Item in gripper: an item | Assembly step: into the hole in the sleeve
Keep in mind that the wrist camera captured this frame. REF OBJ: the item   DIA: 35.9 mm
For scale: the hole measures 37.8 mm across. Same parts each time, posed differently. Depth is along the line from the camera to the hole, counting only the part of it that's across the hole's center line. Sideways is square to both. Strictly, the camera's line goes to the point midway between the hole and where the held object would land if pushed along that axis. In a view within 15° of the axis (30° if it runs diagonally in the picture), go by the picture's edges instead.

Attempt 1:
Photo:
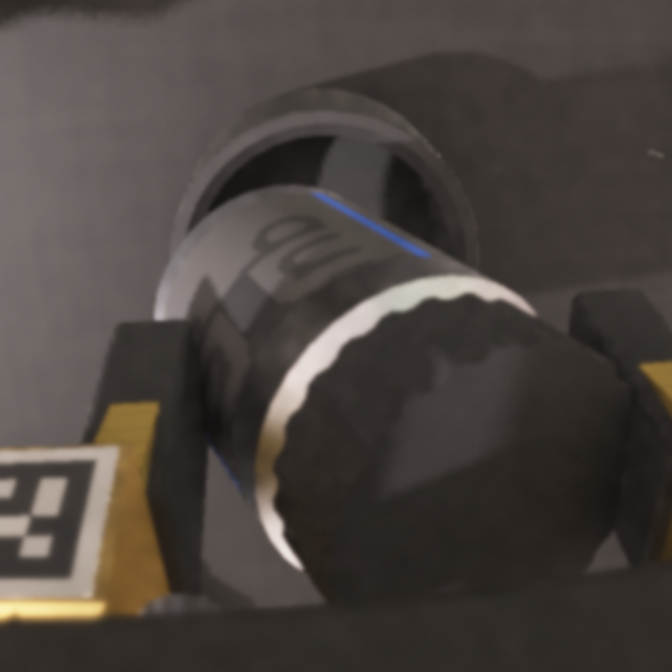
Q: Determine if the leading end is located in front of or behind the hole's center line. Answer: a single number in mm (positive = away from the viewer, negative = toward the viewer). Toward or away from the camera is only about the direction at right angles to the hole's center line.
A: 4

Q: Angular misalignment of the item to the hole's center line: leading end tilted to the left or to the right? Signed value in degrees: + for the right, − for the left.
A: -21

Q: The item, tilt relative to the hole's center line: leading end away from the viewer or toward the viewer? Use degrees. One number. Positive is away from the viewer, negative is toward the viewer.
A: -2

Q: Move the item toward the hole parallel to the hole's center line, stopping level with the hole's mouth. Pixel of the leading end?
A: (274, 291)

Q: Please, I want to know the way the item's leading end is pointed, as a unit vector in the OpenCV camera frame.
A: [-0.46, -0.34, 0.82]

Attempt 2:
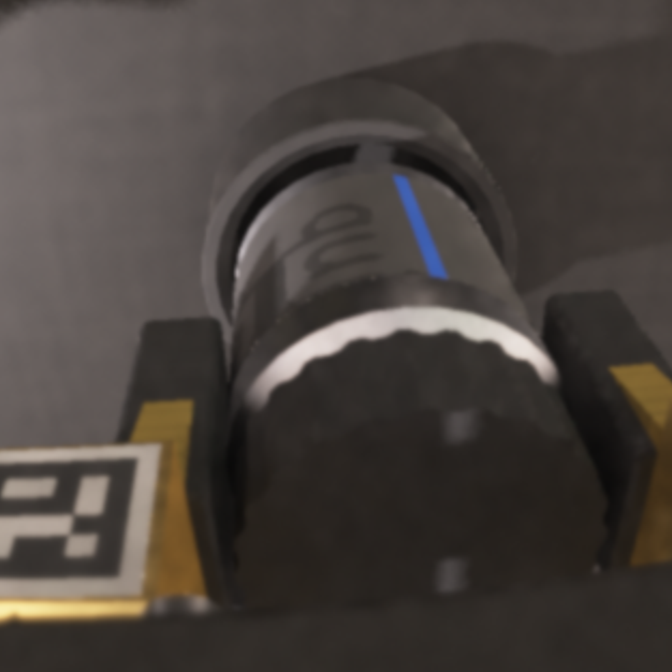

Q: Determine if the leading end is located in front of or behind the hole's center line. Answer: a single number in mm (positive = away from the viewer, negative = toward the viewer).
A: 0

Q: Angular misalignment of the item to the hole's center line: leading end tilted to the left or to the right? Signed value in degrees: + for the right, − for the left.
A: 0

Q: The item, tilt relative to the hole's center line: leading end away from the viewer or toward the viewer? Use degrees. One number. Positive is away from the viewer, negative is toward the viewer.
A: 0

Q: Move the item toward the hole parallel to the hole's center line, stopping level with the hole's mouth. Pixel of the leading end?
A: (362, 273)

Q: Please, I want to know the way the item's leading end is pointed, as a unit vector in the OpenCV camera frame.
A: [-0.11, -0.49, 0.86]

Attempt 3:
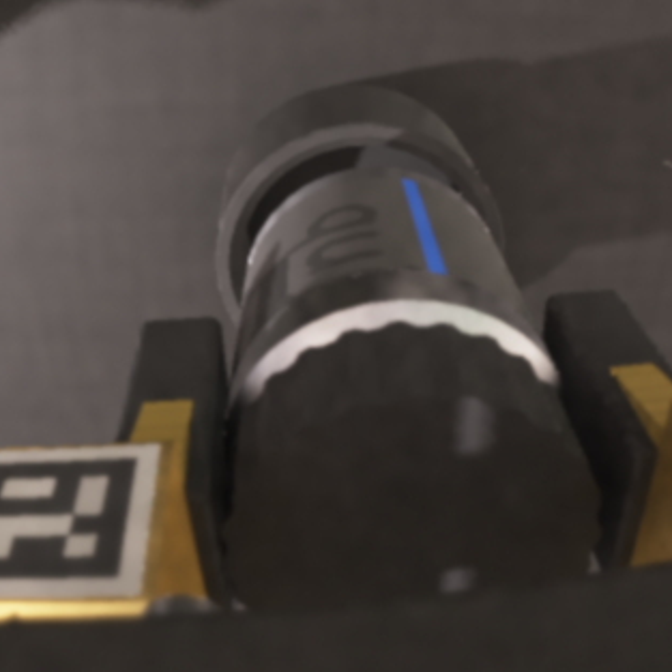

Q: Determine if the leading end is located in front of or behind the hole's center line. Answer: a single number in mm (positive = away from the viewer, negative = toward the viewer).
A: -3

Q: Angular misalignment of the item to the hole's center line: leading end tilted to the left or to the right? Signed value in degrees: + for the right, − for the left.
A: 2

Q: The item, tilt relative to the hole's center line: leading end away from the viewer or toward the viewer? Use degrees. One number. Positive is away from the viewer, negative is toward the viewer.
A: 2

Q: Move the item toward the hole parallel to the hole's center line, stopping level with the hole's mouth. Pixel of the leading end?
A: (364, 246)

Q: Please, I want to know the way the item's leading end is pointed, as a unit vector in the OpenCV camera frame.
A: [-0.07, -0.46, 0.88]

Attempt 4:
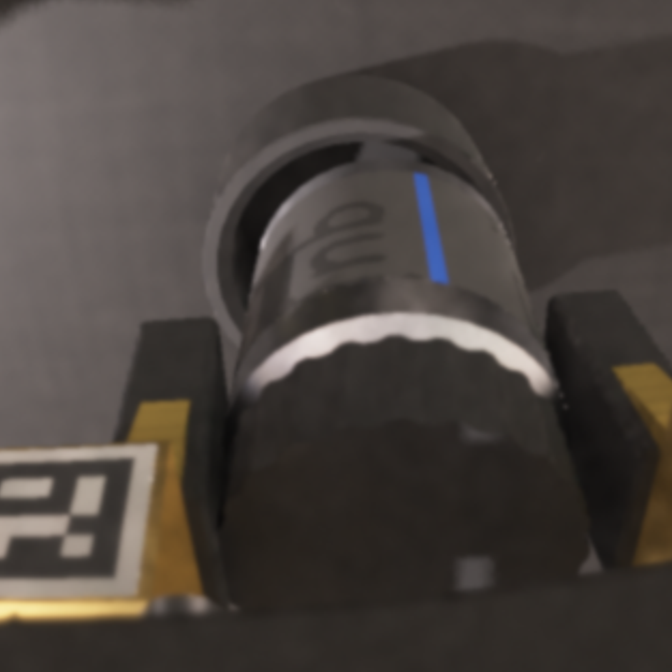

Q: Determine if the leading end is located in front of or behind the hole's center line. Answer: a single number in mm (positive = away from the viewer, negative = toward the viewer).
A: 0

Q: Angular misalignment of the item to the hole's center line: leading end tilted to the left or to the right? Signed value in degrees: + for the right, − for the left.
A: 3

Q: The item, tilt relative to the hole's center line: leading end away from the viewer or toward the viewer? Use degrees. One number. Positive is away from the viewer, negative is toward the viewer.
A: 0

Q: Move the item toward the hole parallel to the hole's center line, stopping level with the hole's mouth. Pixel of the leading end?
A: (383, 263)

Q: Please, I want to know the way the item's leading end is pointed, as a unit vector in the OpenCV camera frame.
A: [-0.02, -0.51, 0.86]

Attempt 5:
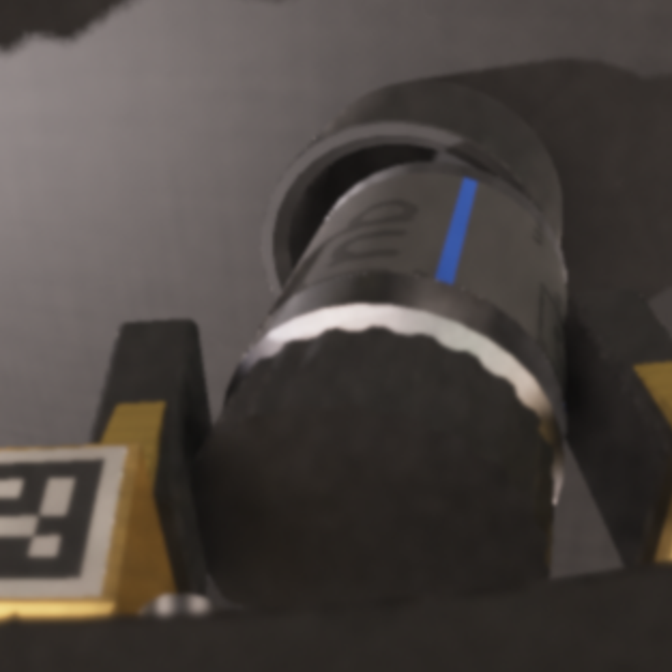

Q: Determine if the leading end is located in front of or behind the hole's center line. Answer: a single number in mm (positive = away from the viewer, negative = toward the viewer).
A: -4

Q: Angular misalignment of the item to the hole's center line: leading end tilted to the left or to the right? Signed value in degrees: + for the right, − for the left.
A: -3

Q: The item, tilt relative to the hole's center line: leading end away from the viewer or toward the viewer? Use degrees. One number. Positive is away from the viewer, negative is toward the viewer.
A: 1

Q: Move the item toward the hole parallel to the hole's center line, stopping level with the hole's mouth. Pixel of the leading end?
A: (446, 258)

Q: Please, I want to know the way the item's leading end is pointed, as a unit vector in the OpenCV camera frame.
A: [0.19, -0.49, 0.85]

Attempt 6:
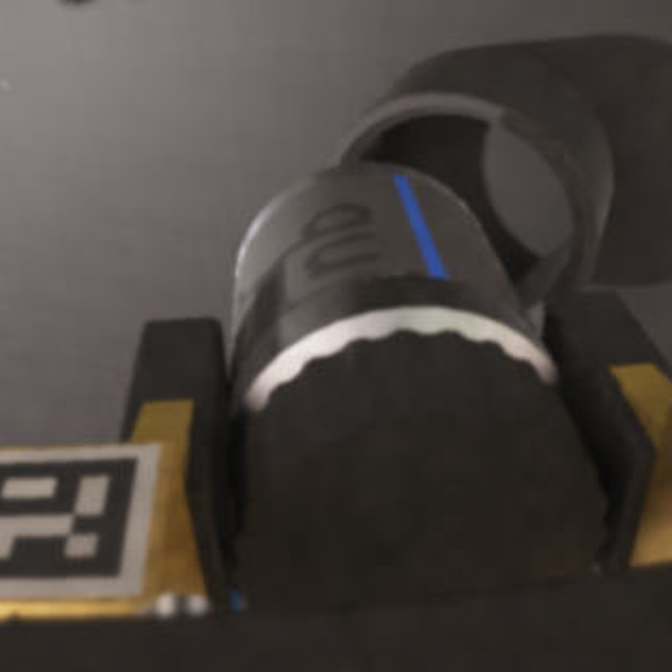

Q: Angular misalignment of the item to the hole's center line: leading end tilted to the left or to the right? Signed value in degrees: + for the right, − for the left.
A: -21

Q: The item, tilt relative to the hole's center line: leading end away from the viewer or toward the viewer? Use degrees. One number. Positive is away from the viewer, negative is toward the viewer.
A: 18

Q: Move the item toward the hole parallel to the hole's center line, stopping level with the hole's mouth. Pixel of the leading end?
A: (402, 218)

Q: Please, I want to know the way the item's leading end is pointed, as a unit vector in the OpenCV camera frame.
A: [-0.11, -0.49, 0.86]

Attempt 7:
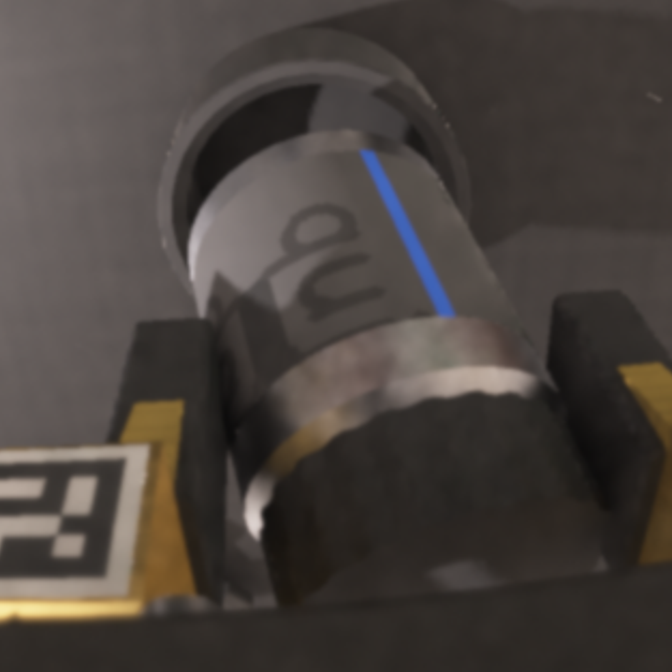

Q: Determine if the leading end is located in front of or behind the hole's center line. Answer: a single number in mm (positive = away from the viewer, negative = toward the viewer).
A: 0

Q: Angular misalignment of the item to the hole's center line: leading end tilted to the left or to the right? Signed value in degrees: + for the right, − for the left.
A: -9

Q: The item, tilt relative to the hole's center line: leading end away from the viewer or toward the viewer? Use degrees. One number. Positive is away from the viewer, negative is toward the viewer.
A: -18

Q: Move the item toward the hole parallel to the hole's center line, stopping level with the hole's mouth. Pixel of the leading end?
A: (314, 211)

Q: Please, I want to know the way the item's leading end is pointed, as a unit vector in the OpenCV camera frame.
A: [-0.29, -0.70, 0.66]

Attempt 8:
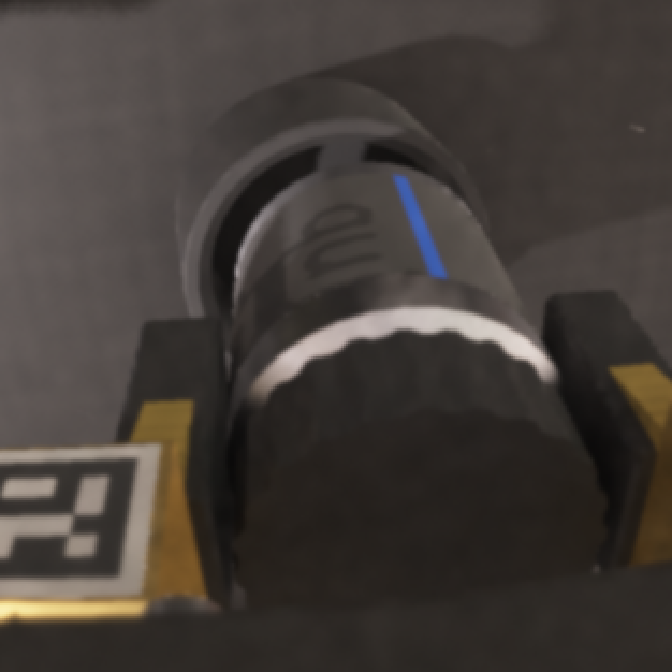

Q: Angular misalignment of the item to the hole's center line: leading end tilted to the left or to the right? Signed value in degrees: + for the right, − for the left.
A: 8

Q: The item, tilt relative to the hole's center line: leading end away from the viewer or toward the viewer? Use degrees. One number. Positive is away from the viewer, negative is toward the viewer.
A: 3

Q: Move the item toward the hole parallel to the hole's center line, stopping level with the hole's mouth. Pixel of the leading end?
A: (358, 268)

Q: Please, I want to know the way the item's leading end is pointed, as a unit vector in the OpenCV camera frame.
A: [-0.11, -0.49, 0.86]
